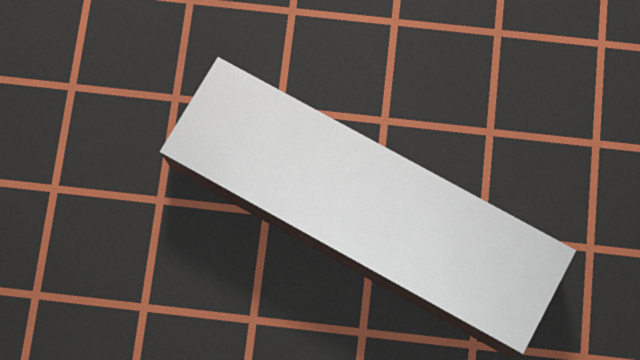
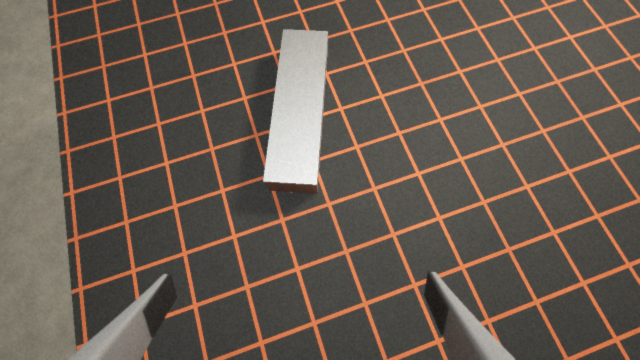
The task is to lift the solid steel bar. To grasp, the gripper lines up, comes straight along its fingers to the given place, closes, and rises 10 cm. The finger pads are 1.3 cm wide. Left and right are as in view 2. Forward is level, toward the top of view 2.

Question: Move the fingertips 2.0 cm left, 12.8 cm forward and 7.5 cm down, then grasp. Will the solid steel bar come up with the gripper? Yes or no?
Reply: Yes
